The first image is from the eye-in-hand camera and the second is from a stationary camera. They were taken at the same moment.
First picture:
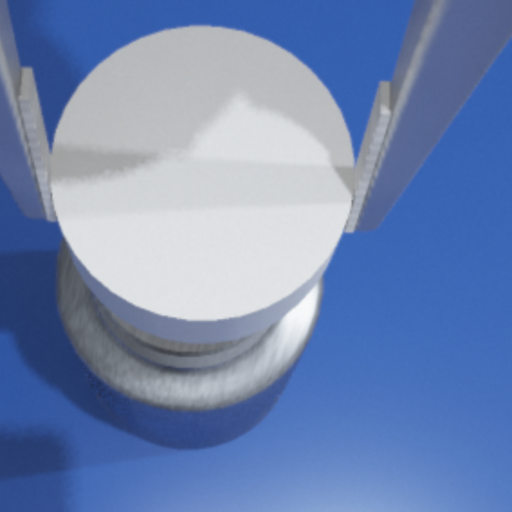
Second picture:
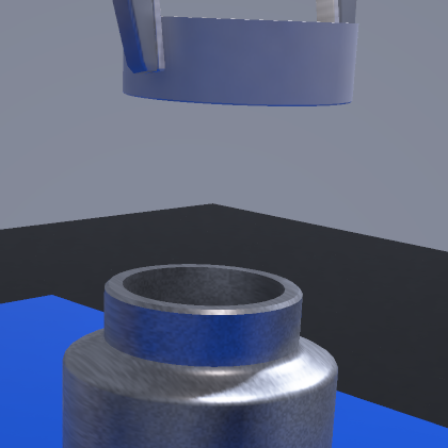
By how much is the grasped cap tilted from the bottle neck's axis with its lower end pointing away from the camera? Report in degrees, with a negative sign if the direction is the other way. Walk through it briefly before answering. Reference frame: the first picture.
If it were straight, the grasped cap would be seen about 21° from end-on
It's seen about 21° from end-on
Its back end leans 21 - 21 = 0°
Final answer: 0
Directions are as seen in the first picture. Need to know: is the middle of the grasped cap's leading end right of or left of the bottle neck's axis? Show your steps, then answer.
Lower end at (201, 208), bottle neck at (189, 254)
Gap along the axis ≈ 39.3 mm
Pushed straight on, it lands at (198, 280)
Its miss has a component of 9.8 px right
Scale that way ≈ 4.9 px/mm
Offset = 9.8 / 4.9 = 2.0 mm
Final answer: right
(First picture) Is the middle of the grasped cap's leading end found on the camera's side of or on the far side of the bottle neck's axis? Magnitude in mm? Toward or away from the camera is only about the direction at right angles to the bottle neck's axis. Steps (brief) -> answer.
The first picture: lower end at (201, 208), bottle neck at (189, 254)
The second picture: lower end at (237, 96), bottle neck at (203, 285)
Let g be the gap along the axis, d the offset away from the first picture's camera, and s the offset to the right in the first picture
s ≈ 2.0 mm
In the first picture it looks 7.5 mm out along the axis: 0.32 g + 0.95 d - 0.01 s = 7.5
In the second picture it looks 37.6 mm out along the axis: 0.97 g + 0.17 d + 0.16 s = 37.6
Solving: g = 39.4 mm, d = -5.3 mm
Final answer: 5.3 mm to the camera's side
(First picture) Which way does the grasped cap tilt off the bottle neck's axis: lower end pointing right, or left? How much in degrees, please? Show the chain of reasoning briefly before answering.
Lower end at (201, 208)
10 mm back along its center line: (202, 183)
If it were straight, that would be at (202, 183)
The difference has a component of 0.0 px right
At about 6.51 px/mm, that's 0.0 / 6.51 = 0.0 mm
Its back end leans asin(0.0 / 10) = 0° that way
Final answer: 0 degrees
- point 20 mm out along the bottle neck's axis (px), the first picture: (189, 219)
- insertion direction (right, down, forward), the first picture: [-0.01, 0.09, 1.00]
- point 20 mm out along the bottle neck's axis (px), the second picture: (207, 190)
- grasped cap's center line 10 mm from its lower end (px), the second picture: (239, 43)
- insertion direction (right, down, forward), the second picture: [-0.04, 0.95, 0.32]
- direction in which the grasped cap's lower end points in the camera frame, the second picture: [-0.04, 0.95, 0.32]
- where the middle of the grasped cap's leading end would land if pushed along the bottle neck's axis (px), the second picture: (227, 289)
